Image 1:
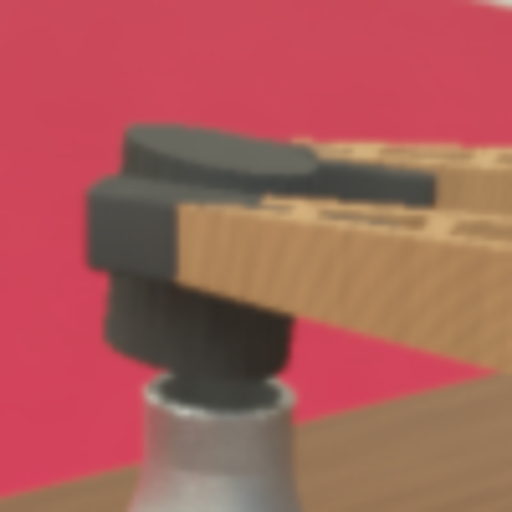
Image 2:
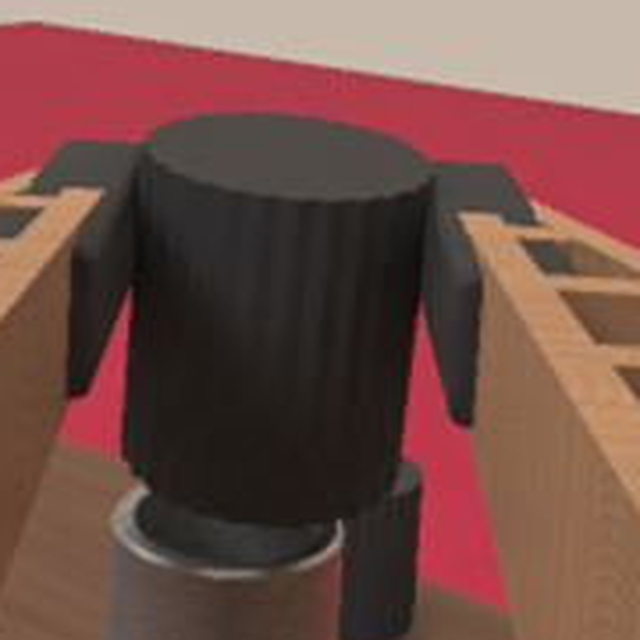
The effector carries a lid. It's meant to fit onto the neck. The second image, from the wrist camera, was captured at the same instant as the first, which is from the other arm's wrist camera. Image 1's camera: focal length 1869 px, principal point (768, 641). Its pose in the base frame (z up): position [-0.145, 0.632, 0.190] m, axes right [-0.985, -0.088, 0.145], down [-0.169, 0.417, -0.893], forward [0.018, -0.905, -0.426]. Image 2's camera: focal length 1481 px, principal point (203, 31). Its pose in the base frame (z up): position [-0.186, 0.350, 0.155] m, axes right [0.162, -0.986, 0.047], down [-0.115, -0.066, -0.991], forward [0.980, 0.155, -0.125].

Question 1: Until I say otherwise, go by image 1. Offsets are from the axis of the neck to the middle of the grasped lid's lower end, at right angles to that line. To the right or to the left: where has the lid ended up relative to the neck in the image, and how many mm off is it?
To the left, 4 mm
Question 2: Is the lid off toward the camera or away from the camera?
away from the camera
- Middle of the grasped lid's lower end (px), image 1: (197, 350)
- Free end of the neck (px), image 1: (221, 390)
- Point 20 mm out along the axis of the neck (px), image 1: (223, 261)
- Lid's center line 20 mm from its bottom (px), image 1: (213, 221)
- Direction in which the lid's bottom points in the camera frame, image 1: [-0.23, 0.89, 0.38]
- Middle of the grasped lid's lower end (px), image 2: (259, 452)
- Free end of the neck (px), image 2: (227, 517)
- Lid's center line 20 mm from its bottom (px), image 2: (277, 261)
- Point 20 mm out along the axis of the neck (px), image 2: (238, 315)
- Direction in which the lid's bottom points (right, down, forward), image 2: [-0.08, 0.97, 0.22]
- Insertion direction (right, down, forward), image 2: [-0.05, 0.99, 0.12]
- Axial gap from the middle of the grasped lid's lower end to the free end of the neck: 5 mm
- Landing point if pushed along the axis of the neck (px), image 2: (256, 499)
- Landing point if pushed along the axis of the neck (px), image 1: (196, 381)
